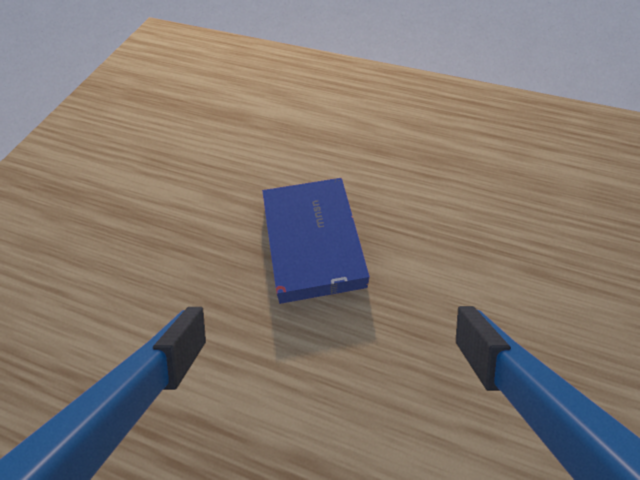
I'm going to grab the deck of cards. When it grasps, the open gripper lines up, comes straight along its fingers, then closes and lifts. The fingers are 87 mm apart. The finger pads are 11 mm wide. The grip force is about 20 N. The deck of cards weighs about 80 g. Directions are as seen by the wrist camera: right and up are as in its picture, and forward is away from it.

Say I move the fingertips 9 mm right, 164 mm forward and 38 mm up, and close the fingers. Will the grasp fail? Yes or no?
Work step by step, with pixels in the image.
Open fingertips: (278, 229) and (393, 228)
Their height above the table: 6 mm
Way in: a finger hits the deck of cards at (274, 245).
Answer: Yes
